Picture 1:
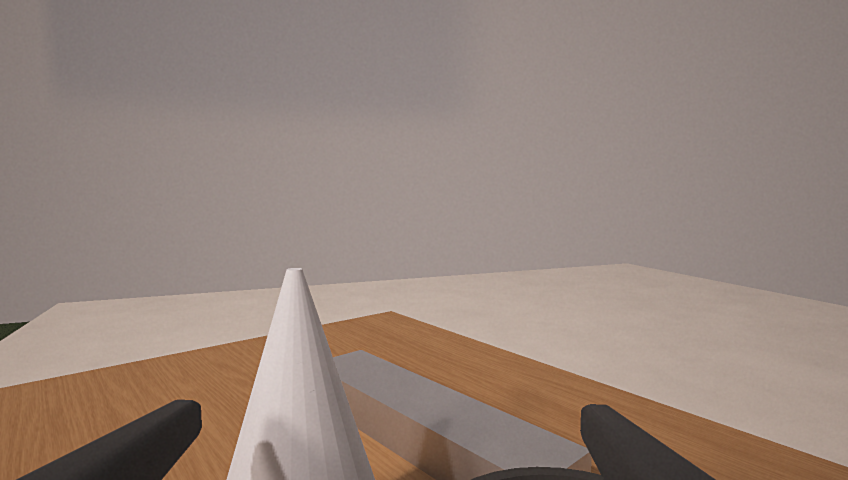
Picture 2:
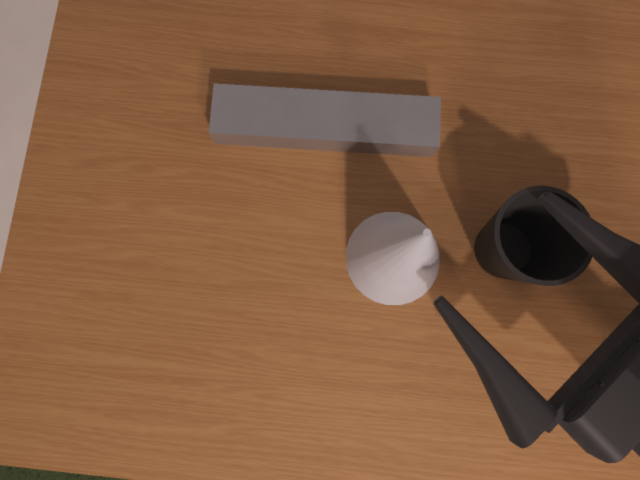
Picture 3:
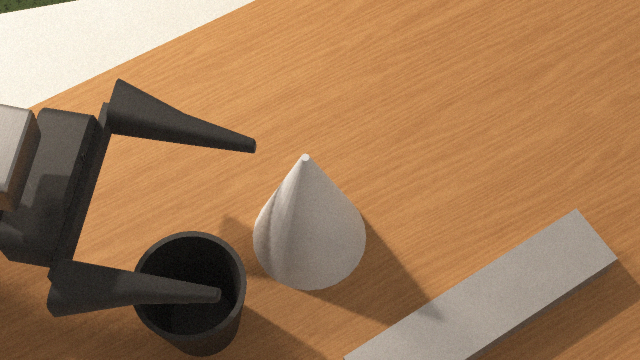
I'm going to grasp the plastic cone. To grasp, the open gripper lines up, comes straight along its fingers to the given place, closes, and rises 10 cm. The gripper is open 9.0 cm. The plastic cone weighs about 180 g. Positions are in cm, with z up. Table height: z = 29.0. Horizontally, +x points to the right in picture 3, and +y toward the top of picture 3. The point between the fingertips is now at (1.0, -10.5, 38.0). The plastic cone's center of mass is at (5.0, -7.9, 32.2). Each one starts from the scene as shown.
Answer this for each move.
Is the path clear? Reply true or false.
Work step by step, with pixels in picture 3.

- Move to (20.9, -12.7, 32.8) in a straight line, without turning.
Path of the gripper's tip: (238, 218) to (562, 282)
Height above the table: 9.0 cm to 3.8 cm
After 2.4 cm, a finger hits the cup at (131, 292).
Answer: false

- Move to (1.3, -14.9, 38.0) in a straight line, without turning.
Path of the gripper's tip: (238, 218) to (240, 290)
Height above the table: 9.0 cm to 9.0 cm
Nothing is in the way.
Answer: true

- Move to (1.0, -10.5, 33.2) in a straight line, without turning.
Path of the gripper's tip: (238, 218) to (244, 248)
Height above the table: 9.0 cm to 4.2 cm
After 0.9 cm, a finger hits the cup at (131, 292).
Answer: false

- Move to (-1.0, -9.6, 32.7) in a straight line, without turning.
Path of the gripper's tip: (238, 218) to (214, 238)
Height above the table: 9.0 cm to 3.7 cm
After 1.0 cm, a finger hits the cup at (131, 290).
Answer: false
